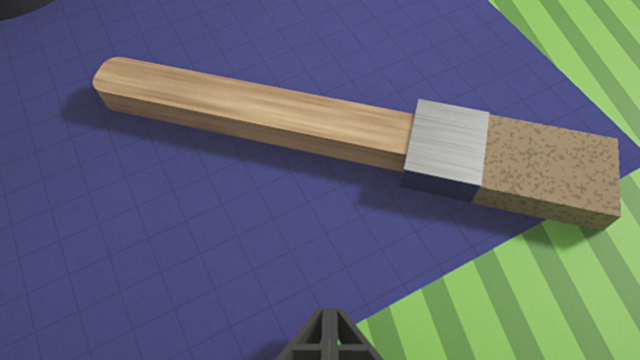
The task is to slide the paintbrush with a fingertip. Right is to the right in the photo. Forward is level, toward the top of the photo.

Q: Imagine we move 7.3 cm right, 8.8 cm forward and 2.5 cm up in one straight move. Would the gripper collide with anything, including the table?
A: No
